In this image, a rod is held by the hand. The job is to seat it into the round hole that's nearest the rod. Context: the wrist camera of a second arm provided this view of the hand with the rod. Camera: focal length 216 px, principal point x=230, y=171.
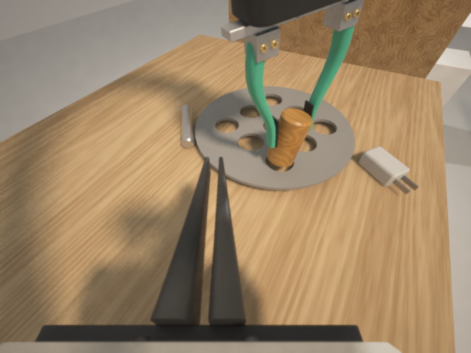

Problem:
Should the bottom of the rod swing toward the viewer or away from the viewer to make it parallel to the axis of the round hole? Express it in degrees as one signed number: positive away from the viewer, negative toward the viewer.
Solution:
8

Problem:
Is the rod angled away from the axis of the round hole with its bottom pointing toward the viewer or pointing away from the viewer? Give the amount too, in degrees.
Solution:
8 deg toward

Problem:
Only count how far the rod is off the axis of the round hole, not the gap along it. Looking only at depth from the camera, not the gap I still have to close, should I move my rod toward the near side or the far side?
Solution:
Toward the far side.

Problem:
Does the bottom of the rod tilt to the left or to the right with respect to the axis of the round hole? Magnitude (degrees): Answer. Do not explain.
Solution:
8 deg left

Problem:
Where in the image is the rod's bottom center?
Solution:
x=279, y=158

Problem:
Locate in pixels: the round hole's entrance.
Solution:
x=279, y=161

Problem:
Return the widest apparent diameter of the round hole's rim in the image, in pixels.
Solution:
29

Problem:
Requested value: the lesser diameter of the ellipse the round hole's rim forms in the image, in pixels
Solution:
20

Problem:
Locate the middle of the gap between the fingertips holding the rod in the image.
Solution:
x=289, y=136

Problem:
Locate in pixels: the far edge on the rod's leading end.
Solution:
x=280, y=152

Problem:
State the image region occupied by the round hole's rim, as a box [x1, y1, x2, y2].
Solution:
[265, 151, 294, 171]

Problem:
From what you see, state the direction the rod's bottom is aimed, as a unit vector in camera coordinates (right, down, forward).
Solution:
[-0.16, 0.71, 0.69]

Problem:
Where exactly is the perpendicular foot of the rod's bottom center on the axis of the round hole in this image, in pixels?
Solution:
x=280, y=157

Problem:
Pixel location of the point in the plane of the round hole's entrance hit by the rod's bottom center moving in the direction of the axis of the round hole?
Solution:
x=278, y=162
